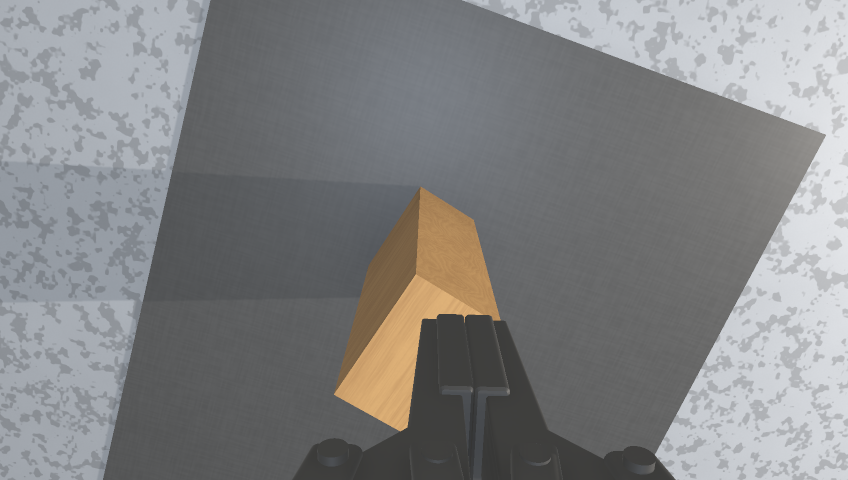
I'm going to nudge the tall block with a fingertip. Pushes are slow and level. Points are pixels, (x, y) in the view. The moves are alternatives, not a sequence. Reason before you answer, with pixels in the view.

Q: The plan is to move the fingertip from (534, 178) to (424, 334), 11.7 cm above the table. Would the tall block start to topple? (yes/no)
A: Center of mass: (418, 288)
The push is 11.7 cm up, and the edge of the base is 2.6 cm past the center of mass.
Tipping takes table friction over about 0.2, and most tables have more.
Answer: yes

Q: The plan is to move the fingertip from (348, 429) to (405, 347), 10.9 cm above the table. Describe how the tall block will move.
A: Center of mass: (418, 288)
The push is 10.9 cm up, and the edge of the base is 2.6 cm past the center of mass.
Tipping takes table friction over about 0.2, and most tables have more.
Answer: It starts to tip over.
